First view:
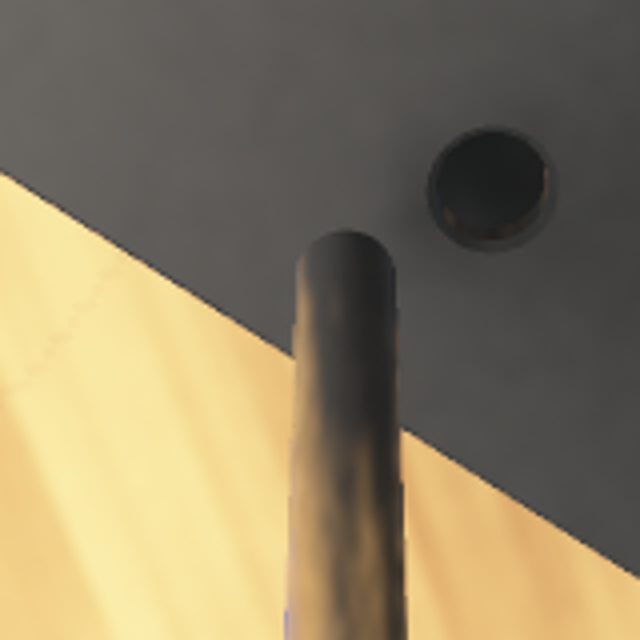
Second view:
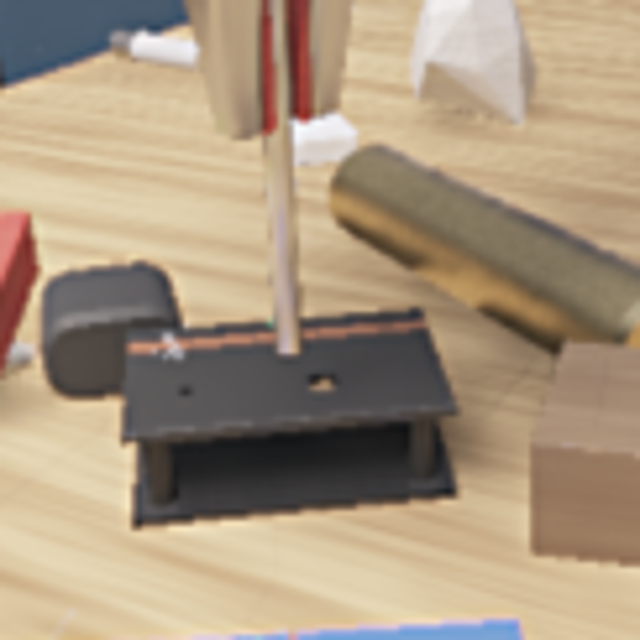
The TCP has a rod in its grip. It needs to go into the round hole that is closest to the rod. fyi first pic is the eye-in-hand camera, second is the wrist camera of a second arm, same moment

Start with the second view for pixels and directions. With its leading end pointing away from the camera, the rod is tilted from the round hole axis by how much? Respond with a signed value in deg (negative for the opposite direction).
1

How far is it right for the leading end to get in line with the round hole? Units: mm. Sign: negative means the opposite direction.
5.3

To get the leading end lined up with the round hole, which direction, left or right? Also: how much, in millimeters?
right, 5.3 mm

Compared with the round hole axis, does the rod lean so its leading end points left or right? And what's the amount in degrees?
left, 1°

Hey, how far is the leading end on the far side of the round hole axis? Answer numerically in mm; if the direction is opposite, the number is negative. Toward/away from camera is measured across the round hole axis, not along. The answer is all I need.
-5.1

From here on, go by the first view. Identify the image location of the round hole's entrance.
[492, 190]

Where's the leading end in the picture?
[346, 272]

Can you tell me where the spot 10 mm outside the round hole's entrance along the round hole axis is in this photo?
[501, 268]

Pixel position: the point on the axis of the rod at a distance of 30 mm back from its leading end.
[346, 585]

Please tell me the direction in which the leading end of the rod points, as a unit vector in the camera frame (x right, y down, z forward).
[0.00, -0.59, 0.81]

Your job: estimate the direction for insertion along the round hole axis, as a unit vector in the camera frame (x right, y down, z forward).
[0.00, -0.57, 0.82]

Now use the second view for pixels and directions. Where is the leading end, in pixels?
[289, 351]

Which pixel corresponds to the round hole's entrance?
[322, 379]

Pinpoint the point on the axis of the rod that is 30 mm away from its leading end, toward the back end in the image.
[280, 184]

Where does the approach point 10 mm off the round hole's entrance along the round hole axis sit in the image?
[319, 328]

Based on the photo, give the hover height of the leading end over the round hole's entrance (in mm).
8.4 mm

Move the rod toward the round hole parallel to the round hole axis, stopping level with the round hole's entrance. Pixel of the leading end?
[292, 395]

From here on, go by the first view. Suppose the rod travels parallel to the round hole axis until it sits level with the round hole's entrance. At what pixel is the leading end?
[346, 206]

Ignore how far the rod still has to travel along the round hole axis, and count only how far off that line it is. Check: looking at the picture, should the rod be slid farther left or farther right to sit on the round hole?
Farther right

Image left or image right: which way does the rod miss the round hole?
Image left
